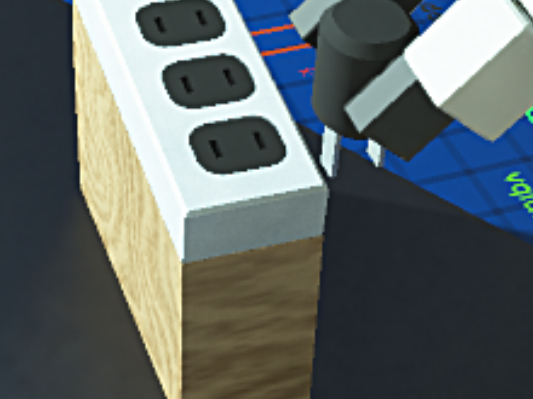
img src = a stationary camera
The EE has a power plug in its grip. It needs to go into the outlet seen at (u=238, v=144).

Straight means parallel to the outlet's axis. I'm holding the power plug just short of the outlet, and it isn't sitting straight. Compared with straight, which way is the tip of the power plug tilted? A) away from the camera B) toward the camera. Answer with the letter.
B
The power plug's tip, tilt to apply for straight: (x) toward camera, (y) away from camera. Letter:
y
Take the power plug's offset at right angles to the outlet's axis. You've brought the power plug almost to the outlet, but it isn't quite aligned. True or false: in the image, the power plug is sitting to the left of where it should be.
False
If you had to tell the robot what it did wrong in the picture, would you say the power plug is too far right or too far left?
I'd say it's too far right.
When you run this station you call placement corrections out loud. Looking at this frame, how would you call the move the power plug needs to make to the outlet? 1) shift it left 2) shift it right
1
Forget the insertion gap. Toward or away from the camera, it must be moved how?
Away from the camera
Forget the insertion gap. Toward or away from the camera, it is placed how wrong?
Too much toward the camera
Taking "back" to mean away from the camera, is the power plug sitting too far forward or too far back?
too far forward
